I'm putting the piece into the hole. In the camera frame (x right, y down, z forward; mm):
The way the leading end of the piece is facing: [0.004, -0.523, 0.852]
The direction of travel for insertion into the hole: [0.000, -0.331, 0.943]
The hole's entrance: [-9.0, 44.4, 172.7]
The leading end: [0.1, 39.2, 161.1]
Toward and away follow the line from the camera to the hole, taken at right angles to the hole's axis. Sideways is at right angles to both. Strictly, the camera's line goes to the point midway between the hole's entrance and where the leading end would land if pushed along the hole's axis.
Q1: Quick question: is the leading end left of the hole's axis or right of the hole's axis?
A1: right

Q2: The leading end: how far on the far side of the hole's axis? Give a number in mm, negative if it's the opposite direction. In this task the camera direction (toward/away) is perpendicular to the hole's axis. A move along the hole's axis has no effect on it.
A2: -9

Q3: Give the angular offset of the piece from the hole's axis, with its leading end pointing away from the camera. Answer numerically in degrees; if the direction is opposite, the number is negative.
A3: -12.2
